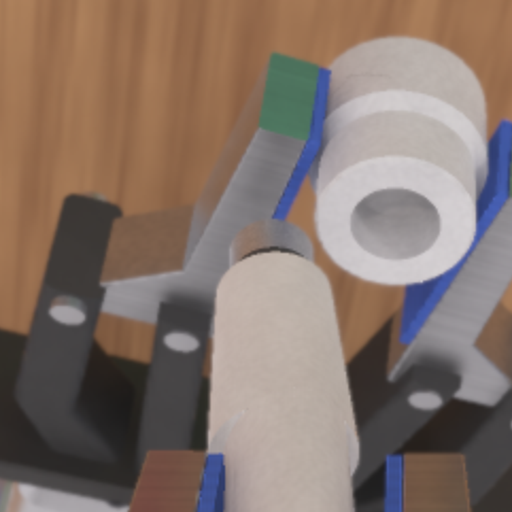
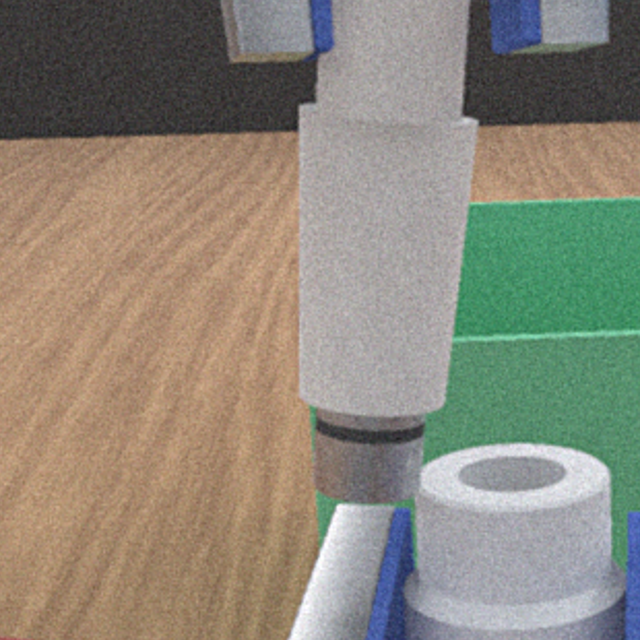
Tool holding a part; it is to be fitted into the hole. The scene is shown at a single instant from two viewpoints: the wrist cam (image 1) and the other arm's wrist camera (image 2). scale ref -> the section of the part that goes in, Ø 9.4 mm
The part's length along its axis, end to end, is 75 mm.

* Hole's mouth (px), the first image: [395, 224]
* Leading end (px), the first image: [271, 250]
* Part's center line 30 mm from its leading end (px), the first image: [282, 437]
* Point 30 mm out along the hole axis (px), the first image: [389, 412]
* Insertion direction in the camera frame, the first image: [0.01, -0.67, 0.74]
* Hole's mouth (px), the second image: [512, 473]
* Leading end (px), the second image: [366, 487]
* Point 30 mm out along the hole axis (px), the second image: [502, 148]
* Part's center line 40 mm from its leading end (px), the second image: [394, 24]
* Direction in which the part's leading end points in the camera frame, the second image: [-0.10, 0.97, 0.23]
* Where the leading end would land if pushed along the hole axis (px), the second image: [367, 501]
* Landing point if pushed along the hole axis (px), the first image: [272, 243]

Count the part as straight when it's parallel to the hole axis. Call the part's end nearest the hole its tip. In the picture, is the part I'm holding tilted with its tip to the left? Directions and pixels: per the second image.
Yes

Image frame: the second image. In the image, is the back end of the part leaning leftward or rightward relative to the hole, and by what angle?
Rightward, 6°

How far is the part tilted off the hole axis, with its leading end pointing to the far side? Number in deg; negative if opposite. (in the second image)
-2

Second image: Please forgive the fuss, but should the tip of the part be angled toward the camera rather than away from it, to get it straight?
No

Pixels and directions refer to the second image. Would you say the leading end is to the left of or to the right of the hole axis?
Left

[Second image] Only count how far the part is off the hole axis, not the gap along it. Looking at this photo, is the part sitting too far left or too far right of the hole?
It's sitting too far left.

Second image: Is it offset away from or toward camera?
Toward

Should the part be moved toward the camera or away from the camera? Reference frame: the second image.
away from the camera
